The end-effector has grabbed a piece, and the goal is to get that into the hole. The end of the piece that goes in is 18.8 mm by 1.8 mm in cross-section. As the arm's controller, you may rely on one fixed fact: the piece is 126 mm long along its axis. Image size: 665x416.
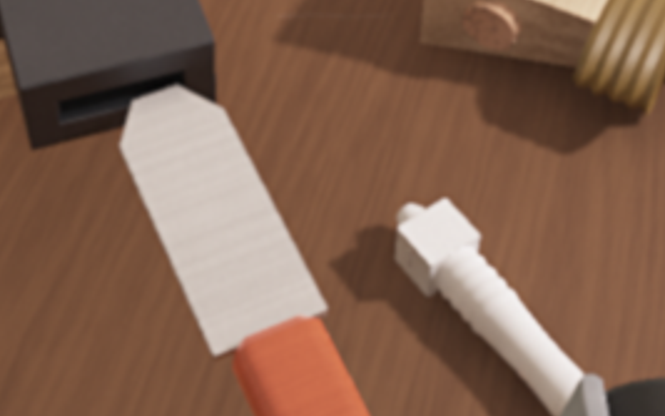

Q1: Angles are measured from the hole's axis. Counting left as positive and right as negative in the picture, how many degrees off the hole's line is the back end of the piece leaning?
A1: -6°
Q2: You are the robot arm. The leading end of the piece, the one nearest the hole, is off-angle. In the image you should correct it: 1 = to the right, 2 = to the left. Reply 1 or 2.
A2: 1
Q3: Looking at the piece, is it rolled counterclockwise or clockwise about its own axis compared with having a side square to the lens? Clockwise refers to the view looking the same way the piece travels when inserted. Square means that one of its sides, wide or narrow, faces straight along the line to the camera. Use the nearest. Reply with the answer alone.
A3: Clockwise
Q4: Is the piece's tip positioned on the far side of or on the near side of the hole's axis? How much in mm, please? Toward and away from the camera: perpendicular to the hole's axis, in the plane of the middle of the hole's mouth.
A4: 1.2 mm to the near side
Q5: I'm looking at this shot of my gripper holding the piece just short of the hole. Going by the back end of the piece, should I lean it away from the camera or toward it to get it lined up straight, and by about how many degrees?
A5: Toward the camera, 5°
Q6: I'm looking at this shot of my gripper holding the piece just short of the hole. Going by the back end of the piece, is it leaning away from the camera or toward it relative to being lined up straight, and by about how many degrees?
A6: Away from the camera, 5°
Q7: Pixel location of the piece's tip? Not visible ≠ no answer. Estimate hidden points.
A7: (155, 94)
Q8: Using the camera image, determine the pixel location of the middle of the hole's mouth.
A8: (122, 97)
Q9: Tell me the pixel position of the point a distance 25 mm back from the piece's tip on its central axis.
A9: (211, 211)
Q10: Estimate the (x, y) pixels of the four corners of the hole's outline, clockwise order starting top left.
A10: (57, 102), (184, 70), (185, 91), (61, 123)
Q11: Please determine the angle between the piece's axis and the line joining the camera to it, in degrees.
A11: 56
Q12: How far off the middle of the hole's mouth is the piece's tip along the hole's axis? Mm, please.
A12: 2.9 mm
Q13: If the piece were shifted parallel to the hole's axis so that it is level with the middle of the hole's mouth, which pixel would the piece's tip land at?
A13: (150, 82)
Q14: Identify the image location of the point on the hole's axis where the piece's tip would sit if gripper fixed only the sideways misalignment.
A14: (126, 109)
